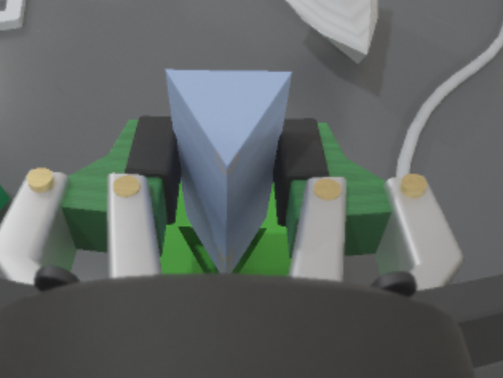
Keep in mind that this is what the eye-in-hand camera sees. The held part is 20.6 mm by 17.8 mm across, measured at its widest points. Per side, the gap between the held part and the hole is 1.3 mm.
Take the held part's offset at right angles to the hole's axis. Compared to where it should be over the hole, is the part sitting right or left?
right

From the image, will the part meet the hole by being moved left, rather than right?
Yes

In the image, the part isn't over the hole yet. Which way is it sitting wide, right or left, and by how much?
Right, 1.1 mm
